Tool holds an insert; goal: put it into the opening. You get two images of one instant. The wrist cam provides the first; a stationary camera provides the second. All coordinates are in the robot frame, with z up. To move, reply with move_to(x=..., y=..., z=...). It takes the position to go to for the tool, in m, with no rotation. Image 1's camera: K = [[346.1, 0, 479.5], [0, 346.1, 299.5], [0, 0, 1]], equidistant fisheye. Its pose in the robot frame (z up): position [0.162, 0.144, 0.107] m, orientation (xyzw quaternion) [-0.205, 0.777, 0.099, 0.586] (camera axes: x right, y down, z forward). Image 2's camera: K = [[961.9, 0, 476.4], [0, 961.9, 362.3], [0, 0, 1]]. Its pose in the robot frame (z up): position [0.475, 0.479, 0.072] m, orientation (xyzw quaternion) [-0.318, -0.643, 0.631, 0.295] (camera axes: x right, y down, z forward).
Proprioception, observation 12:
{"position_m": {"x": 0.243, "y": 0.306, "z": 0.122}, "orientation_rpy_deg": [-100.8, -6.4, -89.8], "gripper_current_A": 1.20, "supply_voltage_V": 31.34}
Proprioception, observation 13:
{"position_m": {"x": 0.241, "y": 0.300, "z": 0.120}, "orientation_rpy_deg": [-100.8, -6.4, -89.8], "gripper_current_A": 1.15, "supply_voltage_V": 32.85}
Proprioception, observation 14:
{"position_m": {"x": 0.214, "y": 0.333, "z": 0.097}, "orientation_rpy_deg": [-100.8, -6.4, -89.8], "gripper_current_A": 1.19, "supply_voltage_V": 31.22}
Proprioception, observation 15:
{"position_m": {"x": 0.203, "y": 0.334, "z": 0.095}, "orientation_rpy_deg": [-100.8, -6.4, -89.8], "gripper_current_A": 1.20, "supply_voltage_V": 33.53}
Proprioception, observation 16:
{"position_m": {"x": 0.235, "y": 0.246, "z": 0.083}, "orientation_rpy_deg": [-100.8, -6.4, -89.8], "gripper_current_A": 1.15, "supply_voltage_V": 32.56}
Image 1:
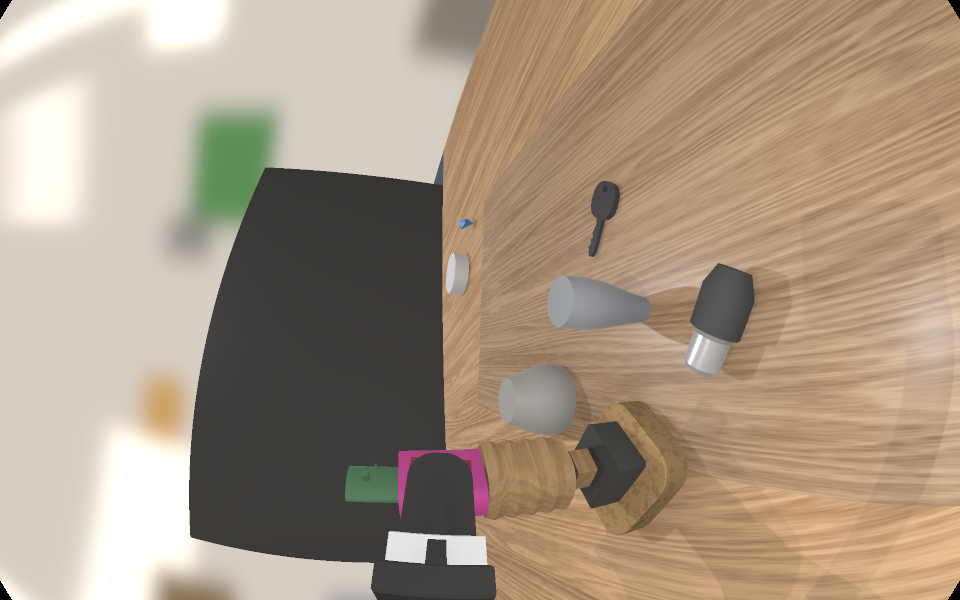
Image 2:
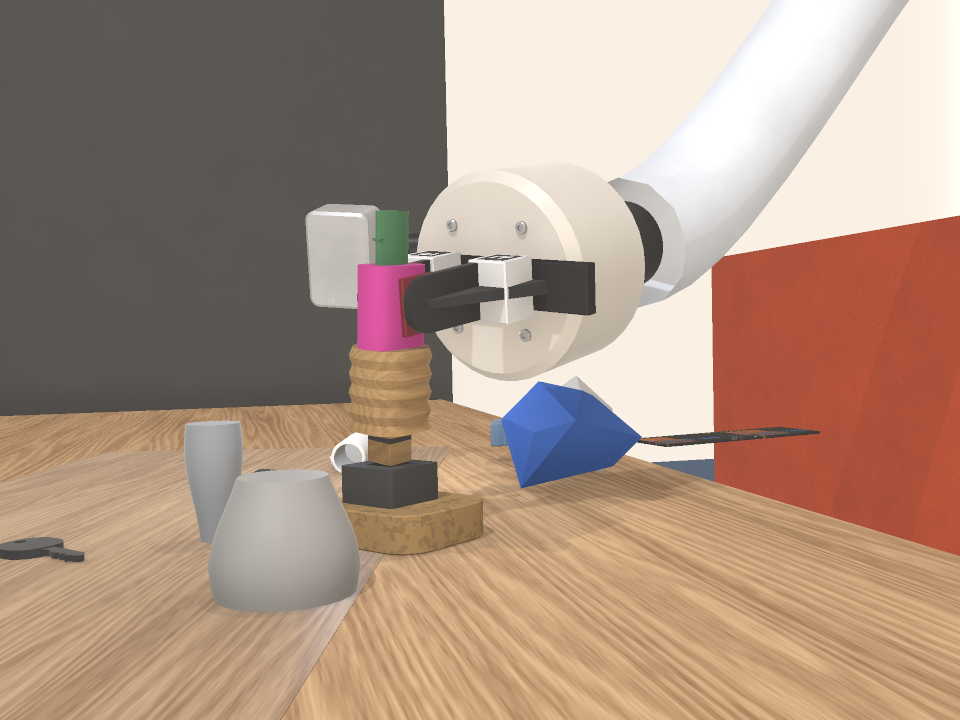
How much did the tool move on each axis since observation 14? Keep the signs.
{"x": 0.021, "y": -0.087, "z": -0.014}
